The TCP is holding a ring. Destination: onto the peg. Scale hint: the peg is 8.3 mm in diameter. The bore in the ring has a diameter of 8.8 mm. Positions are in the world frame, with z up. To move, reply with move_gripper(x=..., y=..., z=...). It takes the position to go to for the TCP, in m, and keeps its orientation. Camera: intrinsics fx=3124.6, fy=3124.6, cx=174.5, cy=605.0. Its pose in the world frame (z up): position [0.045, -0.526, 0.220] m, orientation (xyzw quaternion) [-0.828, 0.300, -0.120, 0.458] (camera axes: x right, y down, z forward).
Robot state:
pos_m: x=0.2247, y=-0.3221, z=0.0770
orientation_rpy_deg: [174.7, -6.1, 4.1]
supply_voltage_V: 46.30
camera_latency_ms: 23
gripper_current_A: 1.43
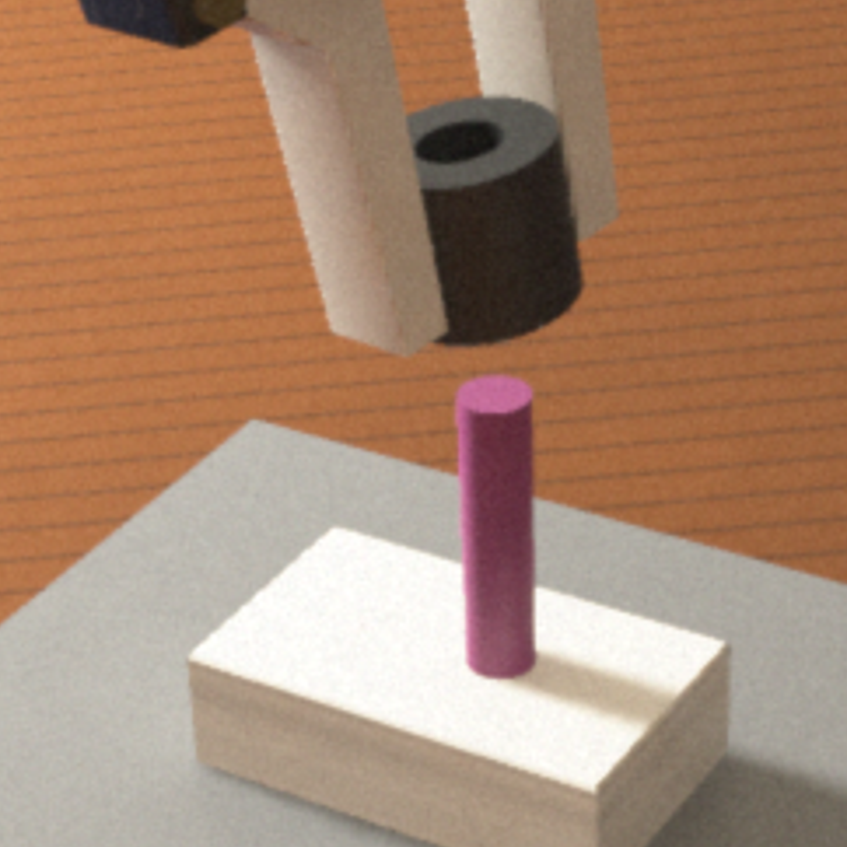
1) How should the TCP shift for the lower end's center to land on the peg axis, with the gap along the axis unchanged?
move_gripper(x=0.2437, y=-0.3013, z=0.0770)
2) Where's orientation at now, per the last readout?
[174.7, -6.1, 4.1]
